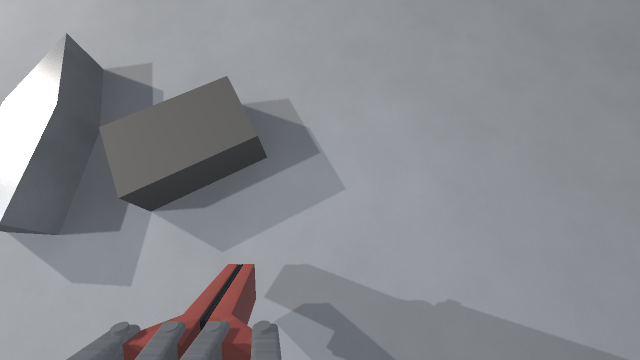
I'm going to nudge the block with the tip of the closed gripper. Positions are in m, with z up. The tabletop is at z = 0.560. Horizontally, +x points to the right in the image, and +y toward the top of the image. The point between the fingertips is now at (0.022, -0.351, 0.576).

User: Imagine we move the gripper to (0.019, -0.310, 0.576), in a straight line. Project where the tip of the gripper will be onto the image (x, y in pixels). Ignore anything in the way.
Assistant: (243, 201)

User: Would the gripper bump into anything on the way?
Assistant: No.
